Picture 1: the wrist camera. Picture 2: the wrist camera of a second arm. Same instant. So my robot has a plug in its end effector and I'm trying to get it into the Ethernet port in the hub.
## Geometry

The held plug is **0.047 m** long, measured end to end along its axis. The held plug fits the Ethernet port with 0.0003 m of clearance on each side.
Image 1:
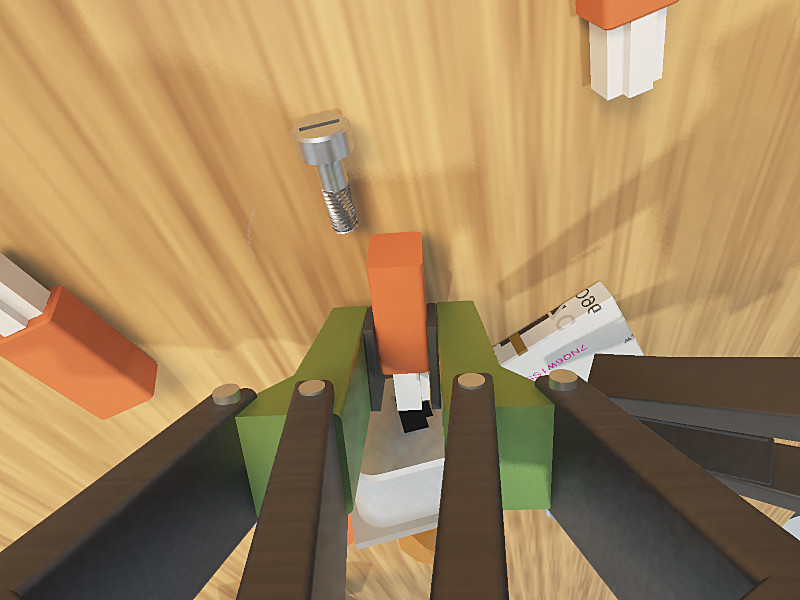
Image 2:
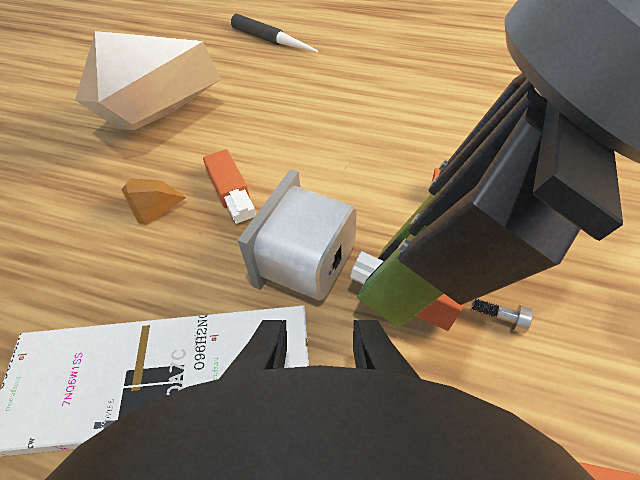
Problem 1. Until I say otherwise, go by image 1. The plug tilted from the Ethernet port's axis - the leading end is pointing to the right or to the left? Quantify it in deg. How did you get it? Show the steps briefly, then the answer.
Leading end at (410, 394)
30 mm back along its center line: (401, 309)
If it were straight, that would be at (404, 319)
The difference has a component of 2.7 px to the left
At about 4.17 px/mm, that's 2.7 / 4.17 = 0.6 mm
Its rear end leans asin(0.6 / 30) = 1° that way, so its leading end points to the right
Answer: Right, 1°
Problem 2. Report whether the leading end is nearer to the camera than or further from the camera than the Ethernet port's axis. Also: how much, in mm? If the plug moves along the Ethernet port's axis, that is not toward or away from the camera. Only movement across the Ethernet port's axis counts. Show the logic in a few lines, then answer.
Image 1: leading end at (410, 394), Ethernet port at (411, 412)
Image 2: leading end at (355, 264), Ethernet port at (337, 257)
Let g be the gap along the axis, d the offset away from image 1's camera, and s the offset to the right in image 1
s ≈ 0.0 mm
In image 1 it looks 4.9 mm out along the axis: 0.55 g + 0.83 d = 4.9
In image 2 it looks 8.3 mm out along the axis: 0.97 g + 0.18 d - 0.17 s = 8.3
Solving: g = 8.5 mm, d = 0.3 mm
Answer: Further, 0.3 mm
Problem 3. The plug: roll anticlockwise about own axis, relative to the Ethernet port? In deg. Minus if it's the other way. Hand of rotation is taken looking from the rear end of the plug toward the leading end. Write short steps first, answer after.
Across its leading end, its midline runs from (394, 395) to (425, 394)
Matched to the Ethernet port, that would run from (394, 398) to (425, 391)
So it's rolled about 14° clockwise
Answer: -14
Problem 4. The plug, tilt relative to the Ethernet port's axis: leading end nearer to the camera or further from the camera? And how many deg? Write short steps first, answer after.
Leading end at (410, 394)
30 mm back along its center line: (401, 309)
If it were straight, that would be at (404, 319)
The difference has a component of 11.8 px further from the camera
At about 2.97 px/mm, that's 11.8 / 2.97 = 4.0 mm
Its rear end leans asin(4.0 / 30) = 8° that way, so its leading end points nearer to the camera
Answer: Nearer, 8°
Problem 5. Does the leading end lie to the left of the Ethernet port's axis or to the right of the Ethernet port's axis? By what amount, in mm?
0.0 mm
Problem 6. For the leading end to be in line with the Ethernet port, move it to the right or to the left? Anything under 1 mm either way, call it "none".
none
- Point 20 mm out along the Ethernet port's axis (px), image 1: (408, 369)
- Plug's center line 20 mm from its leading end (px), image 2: (397, 284)
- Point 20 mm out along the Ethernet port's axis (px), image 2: (380, 273)
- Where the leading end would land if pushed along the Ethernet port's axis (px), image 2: (337, 258)
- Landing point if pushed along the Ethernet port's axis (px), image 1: (411, 412)
